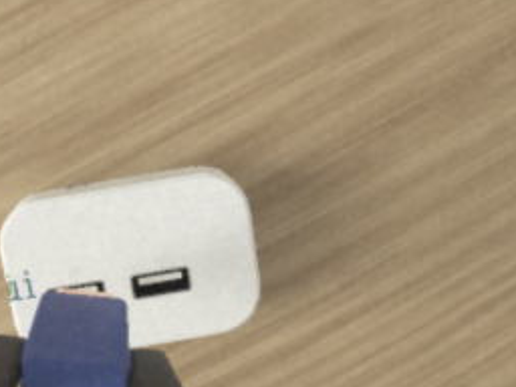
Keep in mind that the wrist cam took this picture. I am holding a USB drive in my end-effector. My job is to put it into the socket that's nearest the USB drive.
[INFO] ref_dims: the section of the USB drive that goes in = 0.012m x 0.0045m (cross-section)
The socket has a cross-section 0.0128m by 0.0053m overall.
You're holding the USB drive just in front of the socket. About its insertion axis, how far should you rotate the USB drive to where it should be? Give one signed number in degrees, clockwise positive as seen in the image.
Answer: -15.2°
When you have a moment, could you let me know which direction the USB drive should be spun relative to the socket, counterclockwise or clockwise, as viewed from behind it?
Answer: Counterclockwise
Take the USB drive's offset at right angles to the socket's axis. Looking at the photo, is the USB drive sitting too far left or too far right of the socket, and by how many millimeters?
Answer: Too far right, 2 mm
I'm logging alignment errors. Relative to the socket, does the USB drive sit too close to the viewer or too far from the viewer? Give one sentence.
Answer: It sits too close to the viewer.
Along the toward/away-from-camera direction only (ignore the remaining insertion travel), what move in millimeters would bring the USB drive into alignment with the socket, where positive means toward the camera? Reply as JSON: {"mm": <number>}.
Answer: {"mm": -2}
